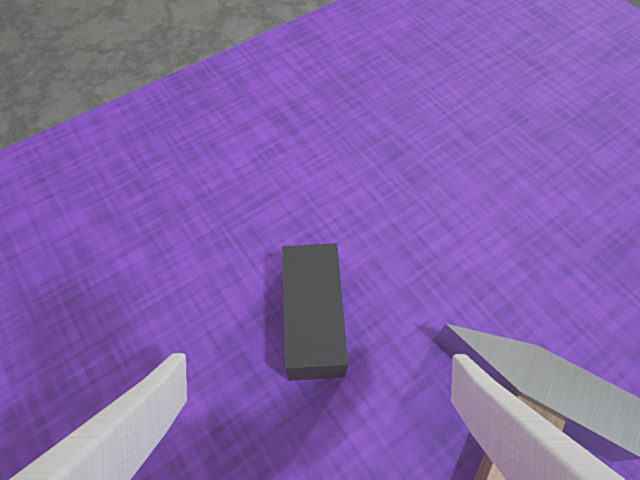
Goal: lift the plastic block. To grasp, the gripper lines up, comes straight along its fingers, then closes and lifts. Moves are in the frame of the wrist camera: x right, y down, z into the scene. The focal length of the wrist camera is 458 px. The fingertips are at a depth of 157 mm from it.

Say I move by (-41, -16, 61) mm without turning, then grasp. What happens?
A finger hits the plastic block on the way in.

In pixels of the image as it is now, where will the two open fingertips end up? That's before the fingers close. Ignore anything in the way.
(137, 306) and (328, 307)

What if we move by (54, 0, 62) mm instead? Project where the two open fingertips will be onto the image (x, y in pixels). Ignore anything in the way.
(337, 339) and (528, 339)

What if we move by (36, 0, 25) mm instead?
(294, 358) and (522, 359)

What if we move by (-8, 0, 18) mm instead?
(178, 364) and (417, 365)

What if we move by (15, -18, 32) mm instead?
(245, 310) and (466, 311)

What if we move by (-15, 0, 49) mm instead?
(183, 344) and (386, 345)

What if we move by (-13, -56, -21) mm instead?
(120, 210) and (427, 211)
